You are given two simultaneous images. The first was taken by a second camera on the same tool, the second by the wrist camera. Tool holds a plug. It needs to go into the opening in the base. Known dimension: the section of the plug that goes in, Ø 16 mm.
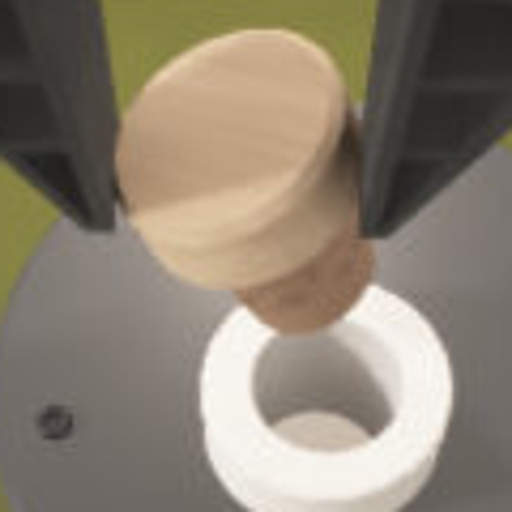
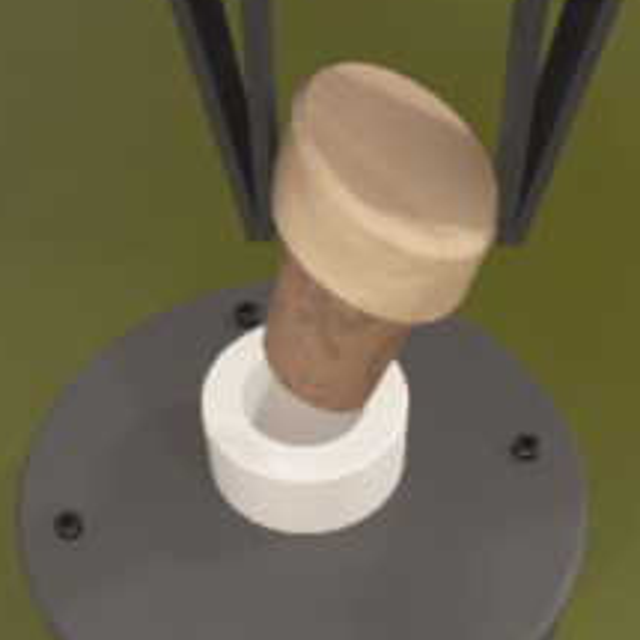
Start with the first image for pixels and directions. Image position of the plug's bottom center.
[308, 273]

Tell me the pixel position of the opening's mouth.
[327, 383]

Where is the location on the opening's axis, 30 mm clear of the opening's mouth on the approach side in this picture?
[347, 217]

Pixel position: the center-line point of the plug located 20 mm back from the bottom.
[235, 155]

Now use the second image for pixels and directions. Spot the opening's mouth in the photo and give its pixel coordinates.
[304, 395]

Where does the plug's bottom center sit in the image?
[319, 361]

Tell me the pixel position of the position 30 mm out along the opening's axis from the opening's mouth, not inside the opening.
[290, 134]

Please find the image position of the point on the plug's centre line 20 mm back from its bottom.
[388, 191]

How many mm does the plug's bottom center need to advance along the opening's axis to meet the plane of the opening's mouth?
10.8 mm

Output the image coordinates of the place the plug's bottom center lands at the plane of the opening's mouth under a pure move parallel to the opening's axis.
[322, 437]

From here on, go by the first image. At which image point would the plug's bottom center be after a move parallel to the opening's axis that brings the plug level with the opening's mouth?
[304, 328]

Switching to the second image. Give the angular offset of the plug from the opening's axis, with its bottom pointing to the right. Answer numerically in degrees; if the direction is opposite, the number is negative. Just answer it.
-22

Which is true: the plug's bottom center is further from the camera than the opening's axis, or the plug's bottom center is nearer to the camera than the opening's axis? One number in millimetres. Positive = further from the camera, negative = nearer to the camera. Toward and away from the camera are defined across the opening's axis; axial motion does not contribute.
-7.0

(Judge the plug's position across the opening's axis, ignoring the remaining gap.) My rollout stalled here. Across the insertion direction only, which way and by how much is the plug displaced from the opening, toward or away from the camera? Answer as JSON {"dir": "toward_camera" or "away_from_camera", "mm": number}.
{"dir": "toward_camera", "mm": 7.0}

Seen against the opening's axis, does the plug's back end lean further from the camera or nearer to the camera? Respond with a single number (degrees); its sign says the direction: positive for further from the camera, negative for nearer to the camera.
-1

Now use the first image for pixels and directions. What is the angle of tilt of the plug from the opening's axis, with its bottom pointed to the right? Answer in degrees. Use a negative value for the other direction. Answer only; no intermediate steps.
+22
